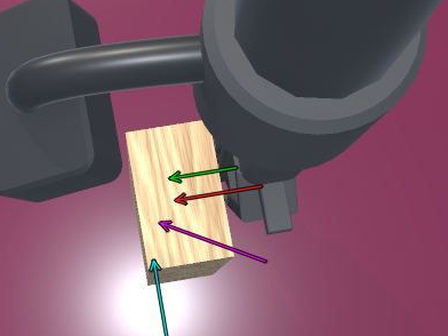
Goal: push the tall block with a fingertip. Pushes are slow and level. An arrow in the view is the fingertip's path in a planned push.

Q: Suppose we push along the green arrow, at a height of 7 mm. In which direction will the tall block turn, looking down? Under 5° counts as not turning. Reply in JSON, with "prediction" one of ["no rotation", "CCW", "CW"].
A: {"prediction": "CCW"}

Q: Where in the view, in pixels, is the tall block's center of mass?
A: [174, 212]

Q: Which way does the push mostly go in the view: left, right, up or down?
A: left

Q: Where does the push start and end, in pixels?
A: From [236, 167] to [170, 178]
